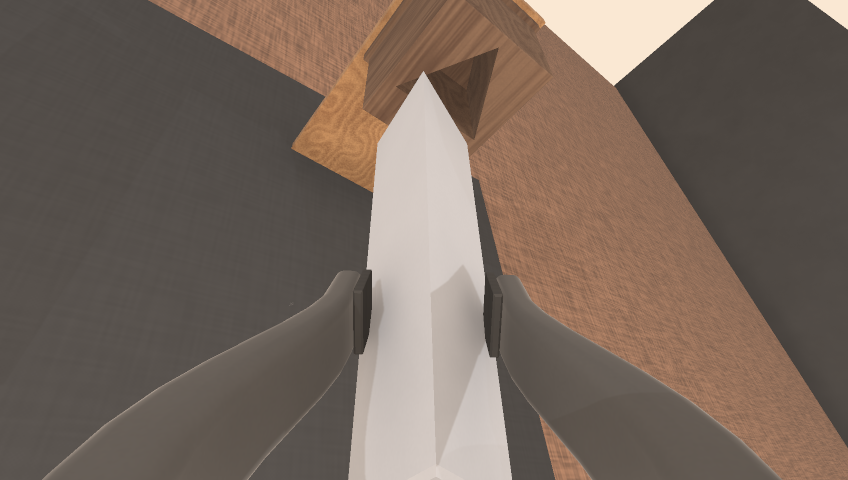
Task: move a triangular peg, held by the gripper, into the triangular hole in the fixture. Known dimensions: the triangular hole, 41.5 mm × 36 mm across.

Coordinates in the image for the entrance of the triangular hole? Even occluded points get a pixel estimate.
(456, 93)

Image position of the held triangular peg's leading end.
(422, 119)

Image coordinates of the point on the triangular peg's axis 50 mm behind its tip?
(425, 212)

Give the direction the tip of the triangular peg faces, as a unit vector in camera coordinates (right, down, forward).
[-0.03, -0.73, 0.68]

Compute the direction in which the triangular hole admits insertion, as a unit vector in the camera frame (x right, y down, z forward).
[-0.03, -0.73, 0.68]

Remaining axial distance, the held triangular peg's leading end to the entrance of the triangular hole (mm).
13.8 mm

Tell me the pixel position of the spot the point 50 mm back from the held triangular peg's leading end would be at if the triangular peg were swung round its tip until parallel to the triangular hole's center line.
(425, 212)

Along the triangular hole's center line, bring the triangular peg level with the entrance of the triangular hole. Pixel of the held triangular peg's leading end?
(422, 100)

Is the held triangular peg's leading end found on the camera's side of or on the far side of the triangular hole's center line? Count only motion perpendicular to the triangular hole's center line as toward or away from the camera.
Far side

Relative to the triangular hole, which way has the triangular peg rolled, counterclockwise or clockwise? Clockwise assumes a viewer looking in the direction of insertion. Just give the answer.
Counterclockwise

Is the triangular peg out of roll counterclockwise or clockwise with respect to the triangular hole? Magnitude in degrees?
Counterclockwise, 37.3°
